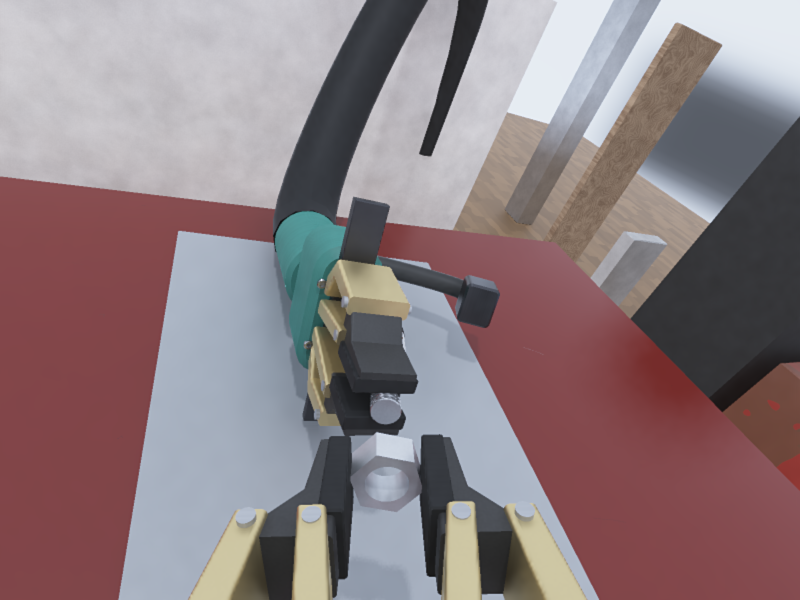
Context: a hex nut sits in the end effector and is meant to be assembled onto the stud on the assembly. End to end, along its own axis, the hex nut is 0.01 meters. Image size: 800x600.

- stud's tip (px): (385, 411)
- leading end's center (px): (386, 459)
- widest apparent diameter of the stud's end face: 31 px
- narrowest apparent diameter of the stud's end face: 26 px
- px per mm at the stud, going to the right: 2.7
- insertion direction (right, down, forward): [-0.04, -0.38, 0.93]
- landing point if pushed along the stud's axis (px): (385, 407)
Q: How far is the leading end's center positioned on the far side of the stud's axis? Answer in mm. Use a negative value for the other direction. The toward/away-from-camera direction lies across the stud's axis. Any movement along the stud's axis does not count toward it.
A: -2.0
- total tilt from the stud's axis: 0°
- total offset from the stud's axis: 2.0 mm
